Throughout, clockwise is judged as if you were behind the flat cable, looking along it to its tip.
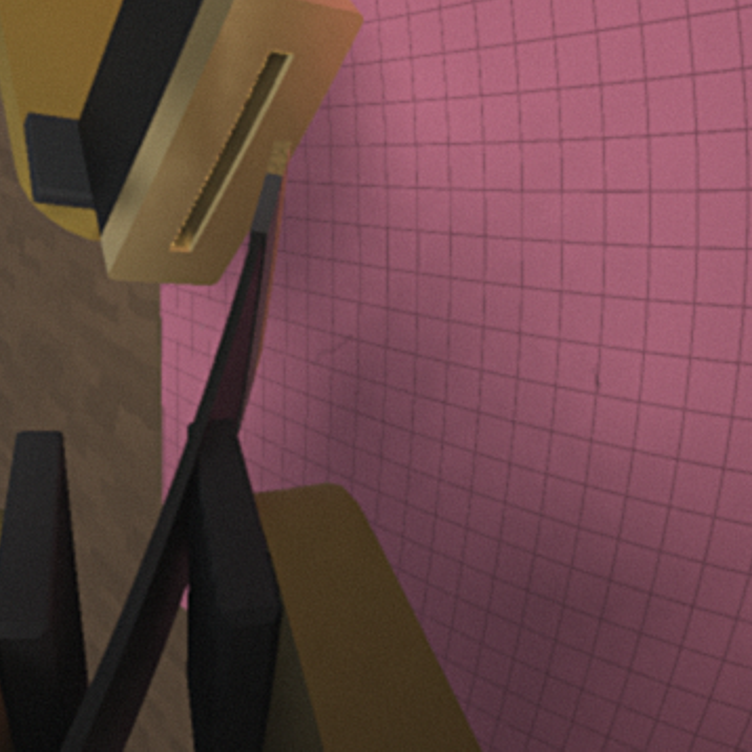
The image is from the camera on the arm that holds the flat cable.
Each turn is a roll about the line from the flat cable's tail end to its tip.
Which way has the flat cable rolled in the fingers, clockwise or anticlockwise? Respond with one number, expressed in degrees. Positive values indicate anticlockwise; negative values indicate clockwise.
-2
